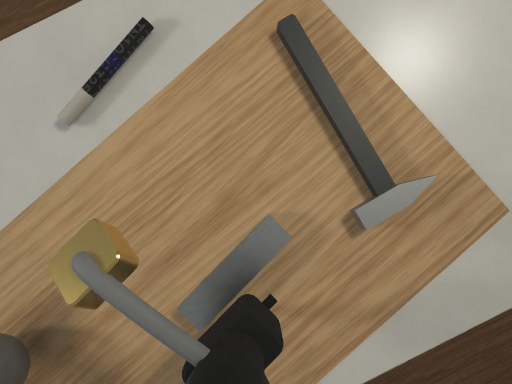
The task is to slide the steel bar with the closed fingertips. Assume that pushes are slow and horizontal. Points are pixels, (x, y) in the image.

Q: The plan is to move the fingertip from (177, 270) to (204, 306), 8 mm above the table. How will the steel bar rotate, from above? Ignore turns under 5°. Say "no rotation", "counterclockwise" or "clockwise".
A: counterclockwise
